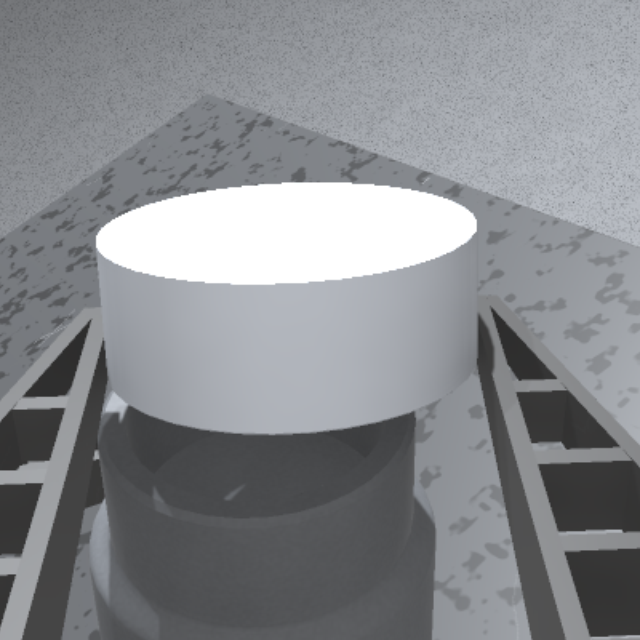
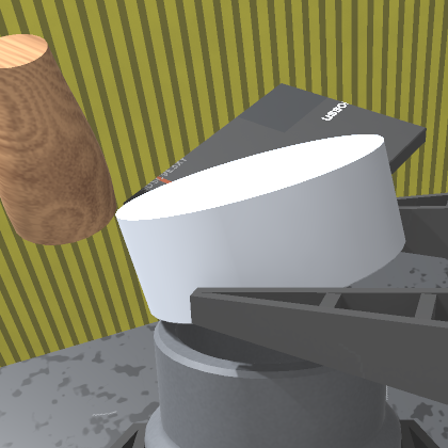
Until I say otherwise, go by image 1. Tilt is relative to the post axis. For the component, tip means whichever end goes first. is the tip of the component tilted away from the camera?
no
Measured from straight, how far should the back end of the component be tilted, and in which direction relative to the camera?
15°, toward the camera
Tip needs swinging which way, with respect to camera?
Away from the camera.
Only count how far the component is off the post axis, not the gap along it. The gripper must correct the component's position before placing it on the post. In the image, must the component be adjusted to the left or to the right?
To the left
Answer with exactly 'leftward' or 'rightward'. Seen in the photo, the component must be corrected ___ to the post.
leftward
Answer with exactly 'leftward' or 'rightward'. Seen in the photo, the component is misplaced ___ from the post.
rightward
